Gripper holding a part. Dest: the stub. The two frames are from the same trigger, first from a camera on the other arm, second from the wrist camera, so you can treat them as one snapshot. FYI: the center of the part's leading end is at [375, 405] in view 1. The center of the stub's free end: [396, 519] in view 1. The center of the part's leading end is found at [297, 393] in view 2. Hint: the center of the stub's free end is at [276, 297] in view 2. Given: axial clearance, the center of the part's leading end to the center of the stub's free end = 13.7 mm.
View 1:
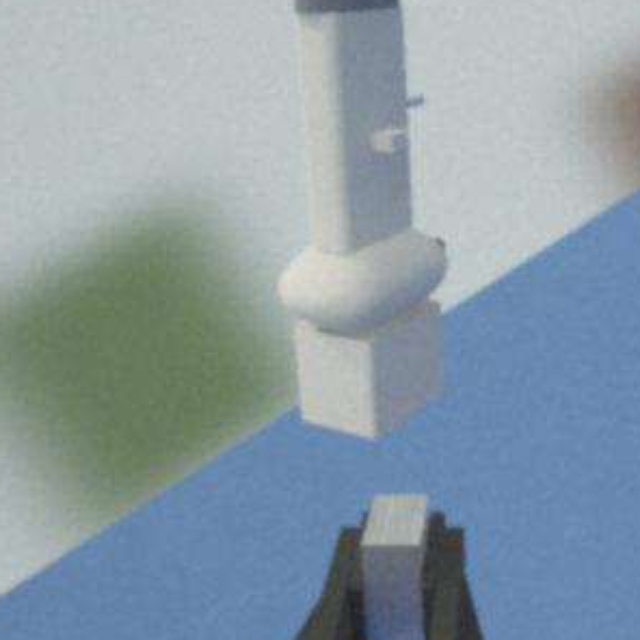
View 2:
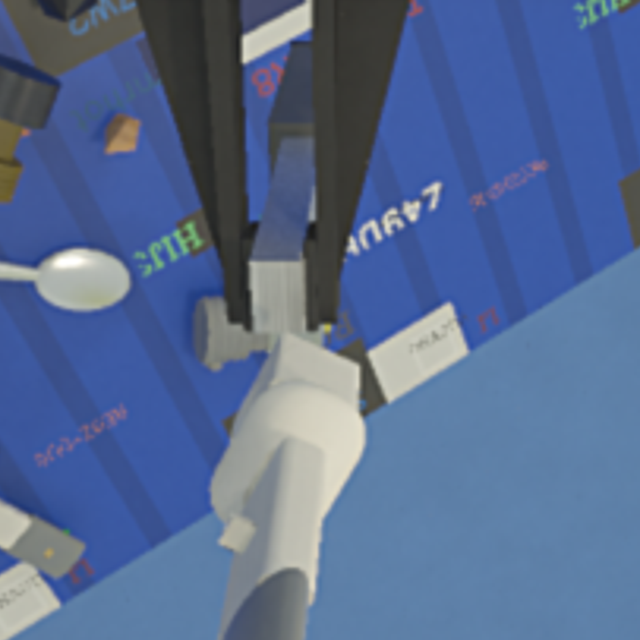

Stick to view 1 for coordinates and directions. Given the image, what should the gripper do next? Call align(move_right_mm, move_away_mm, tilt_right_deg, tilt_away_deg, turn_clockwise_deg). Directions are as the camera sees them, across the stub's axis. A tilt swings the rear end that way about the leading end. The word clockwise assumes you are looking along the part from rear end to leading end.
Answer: align(2.2, -11.4, 0, 0, -28)
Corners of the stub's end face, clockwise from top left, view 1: [375, 495], [428, 495], [419, 545], [361, 545]
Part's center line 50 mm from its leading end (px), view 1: [355, 84]
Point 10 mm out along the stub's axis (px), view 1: [393, 460]
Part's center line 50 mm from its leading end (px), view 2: [270, 579]
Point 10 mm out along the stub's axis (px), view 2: [271, 324]
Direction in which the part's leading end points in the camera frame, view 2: [-0.01, -0.48, 0.88]
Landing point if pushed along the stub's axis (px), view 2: [303, 354]
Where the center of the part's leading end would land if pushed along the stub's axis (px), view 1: [380, 481]

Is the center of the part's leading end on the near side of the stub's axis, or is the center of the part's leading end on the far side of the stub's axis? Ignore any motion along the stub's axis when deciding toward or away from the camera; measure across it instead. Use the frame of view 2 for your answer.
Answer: Far side

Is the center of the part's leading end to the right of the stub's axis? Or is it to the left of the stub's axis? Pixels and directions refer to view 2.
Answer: Right
